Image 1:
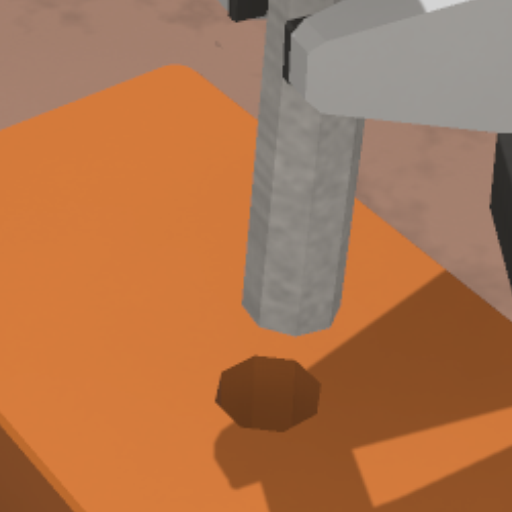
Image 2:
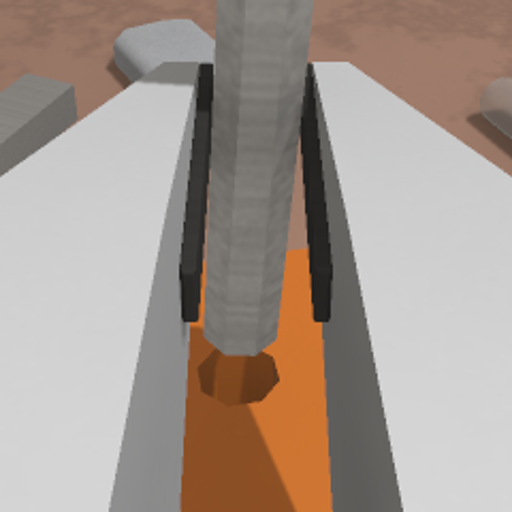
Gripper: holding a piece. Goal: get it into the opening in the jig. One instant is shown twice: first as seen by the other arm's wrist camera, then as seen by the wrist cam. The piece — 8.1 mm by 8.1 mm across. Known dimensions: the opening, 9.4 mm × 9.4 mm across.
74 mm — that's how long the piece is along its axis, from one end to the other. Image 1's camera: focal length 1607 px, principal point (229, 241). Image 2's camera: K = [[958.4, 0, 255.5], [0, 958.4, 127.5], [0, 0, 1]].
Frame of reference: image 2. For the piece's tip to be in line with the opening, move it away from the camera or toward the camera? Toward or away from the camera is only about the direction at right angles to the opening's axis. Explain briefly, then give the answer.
Image 2: leading end at (240, 326), opening at (238, 373)
Image 1: leading end at (291, 305), opening at (268, 392)
Let g be the gap along the axis, d the offset away from image 2's camera, and s the offset to the right in image 2
s ≈ 0.3 mm
In image 2 it looks 5.1 mm out along the axis: 0.69 g + 0.73 d = 5.1
In image 1 it looks 7.8 mm out along the axis: 0.7 g - 0.35 d + 0.62 s = 7.8
Solving: g = 9.8 mm, d = -2.2 mm
Answer: away
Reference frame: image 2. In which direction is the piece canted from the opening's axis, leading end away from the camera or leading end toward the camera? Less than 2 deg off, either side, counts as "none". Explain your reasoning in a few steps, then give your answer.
Leading end at (240, 326)
30 mm back along its center line: (256, 111)
If it were straight, that would be at (237, 95)
The difference has a component of 14.0 px toward the camera
At about 5.44 px/mm, that's 14.0 / 5.44 = 2.6 mm
Its rear end leans asin(2.6 / 30) = 5° that way, so its leading end points away from the camera
Answer: away
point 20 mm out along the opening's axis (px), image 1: (275, 225)
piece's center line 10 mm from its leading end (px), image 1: (301, 212)
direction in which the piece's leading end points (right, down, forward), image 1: [-0.07, 0.82, 0.57]
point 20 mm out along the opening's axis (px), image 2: (236, 243)
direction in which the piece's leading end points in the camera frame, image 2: [-0.06, 0.80, 0.60]
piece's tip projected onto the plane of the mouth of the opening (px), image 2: (241, 387)
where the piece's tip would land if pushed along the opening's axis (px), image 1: (286, 383)
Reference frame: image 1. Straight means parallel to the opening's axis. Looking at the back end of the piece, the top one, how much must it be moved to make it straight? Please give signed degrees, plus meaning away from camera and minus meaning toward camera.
-5°
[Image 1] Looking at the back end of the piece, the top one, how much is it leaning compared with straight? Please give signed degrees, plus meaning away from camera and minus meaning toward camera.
+5°
